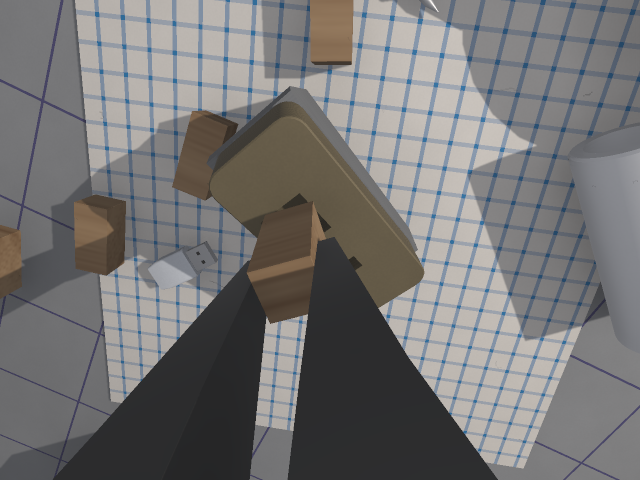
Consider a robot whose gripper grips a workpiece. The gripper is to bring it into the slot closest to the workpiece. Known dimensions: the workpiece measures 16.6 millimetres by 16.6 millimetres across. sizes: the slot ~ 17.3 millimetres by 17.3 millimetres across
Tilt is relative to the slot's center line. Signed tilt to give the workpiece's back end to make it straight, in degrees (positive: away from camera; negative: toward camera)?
+6°
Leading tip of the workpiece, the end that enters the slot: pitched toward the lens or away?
Away
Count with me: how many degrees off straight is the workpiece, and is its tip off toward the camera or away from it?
6 degrees, away from the camera.
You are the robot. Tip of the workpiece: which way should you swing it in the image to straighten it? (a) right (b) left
b
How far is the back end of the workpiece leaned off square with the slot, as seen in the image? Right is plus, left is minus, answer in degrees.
-5°
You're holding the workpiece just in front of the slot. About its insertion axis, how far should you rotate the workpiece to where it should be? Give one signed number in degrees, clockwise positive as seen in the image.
-21°
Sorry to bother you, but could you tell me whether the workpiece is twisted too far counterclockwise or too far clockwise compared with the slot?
Clockwise
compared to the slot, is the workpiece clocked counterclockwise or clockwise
clockwise
